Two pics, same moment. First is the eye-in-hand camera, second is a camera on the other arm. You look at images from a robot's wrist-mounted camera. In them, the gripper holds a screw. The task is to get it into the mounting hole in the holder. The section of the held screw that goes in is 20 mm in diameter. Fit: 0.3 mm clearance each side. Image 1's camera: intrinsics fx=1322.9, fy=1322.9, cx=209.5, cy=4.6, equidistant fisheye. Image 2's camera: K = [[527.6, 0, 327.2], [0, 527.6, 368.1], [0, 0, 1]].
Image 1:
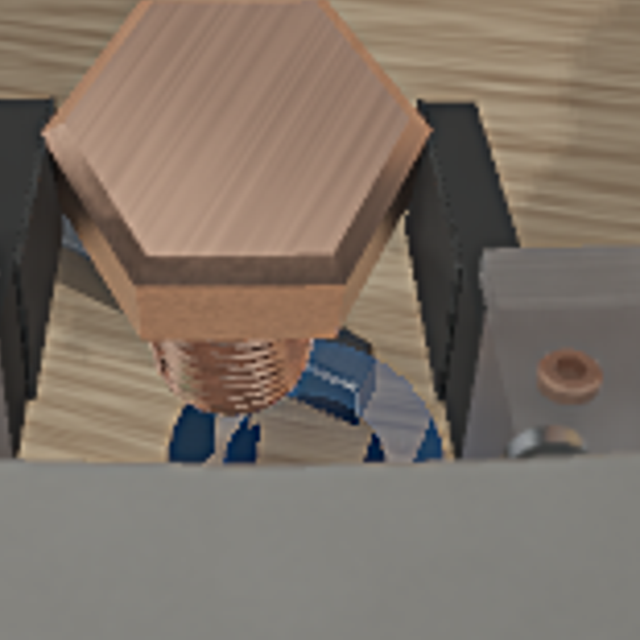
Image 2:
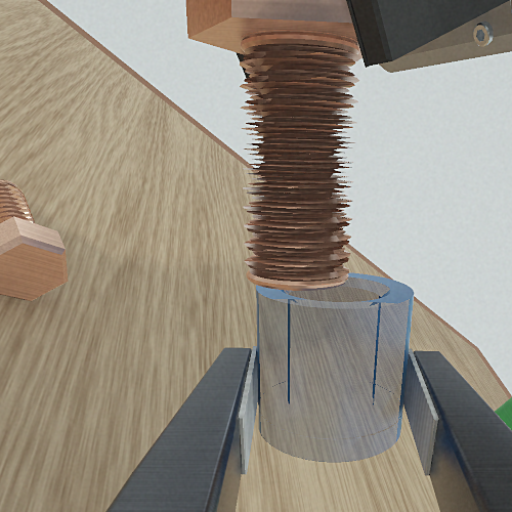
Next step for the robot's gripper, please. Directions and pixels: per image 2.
Move the screw 7.6 mm to the right and 15.3 mm away from the viewer. Then guide it straight in.
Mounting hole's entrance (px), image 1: [306, 466]
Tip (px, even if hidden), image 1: [231, 345]
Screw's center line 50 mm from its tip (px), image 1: [236, 135]
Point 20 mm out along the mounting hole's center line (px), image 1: [317, 412]
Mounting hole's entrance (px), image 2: [334, 287]
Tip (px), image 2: [297, 279]
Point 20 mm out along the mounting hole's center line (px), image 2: [338, 192]
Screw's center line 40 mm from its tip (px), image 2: [300, 33]
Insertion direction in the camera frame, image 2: [-0.03, 0.93, 0.37]
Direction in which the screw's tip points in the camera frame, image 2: [-0.03, 0.93, 0.37]
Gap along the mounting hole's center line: 5.0 mm
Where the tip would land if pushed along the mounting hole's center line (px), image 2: [297, 304]
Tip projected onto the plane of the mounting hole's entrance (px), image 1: [230, 360]
